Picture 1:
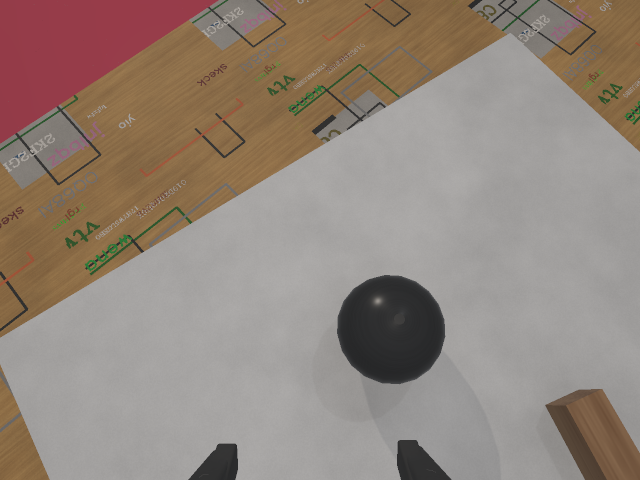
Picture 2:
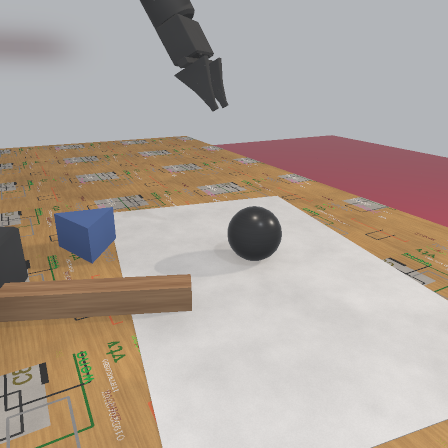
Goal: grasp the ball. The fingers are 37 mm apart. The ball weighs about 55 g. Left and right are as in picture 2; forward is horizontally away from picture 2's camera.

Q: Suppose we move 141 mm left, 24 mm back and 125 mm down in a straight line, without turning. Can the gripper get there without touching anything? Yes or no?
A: No
